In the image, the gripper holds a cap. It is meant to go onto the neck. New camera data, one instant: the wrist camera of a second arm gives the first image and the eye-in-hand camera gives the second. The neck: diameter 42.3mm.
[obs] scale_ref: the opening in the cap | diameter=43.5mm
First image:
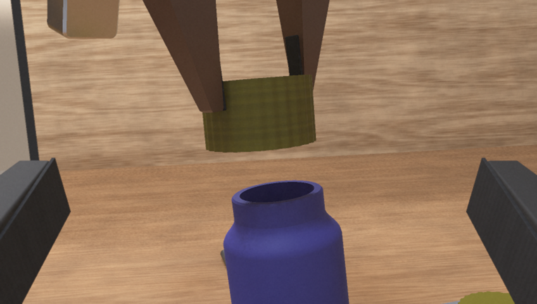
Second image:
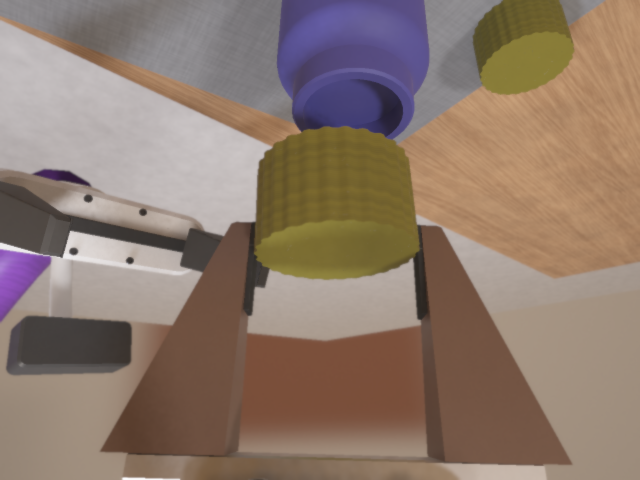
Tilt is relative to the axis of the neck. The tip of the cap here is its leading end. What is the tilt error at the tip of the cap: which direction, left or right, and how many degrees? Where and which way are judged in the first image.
Left, 2°
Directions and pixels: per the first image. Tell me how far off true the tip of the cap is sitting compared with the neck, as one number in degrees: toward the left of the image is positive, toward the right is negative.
2°
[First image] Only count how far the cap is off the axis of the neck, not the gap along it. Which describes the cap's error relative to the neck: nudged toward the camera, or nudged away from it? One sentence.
It's nudged toward the camera.
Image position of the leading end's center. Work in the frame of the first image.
(261, 143)
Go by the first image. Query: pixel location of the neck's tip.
(276, 191)
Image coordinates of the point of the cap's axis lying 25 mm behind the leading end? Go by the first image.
(256, 87)
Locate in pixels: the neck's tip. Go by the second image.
(352, 116)
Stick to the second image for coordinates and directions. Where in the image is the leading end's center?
(333, 173)
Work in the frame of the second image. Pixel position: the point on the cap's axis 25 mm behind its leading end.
(336, 244)
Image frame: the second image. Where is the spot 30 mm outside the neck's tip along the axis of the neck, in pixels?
(353, 191)
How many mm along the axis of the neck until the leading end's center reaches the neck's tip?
23.5 mm
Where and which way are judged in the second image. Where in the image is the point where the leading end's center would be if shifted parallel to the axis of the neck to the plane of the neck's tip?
(334, 115)
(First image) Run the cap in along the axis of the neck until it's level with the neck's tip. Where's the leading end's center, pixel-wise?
(267, 195)
